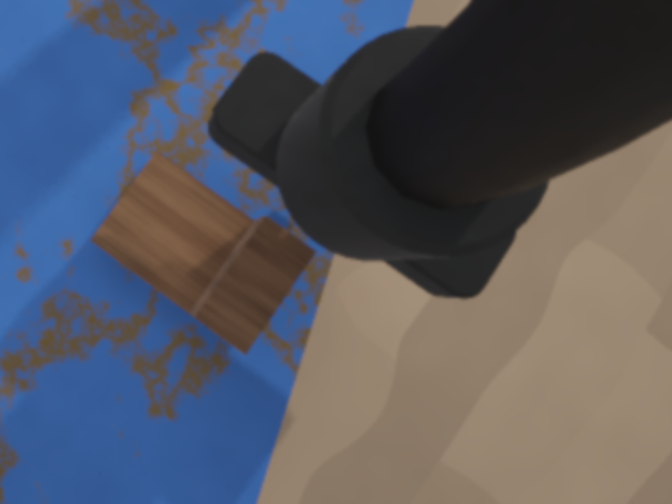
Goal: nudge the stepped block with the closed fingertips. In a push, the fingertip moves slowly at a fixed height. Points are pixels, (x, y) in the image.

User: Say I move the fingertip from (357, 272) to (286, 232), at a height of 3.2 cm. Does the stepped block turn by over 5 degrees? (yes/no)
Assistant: yes
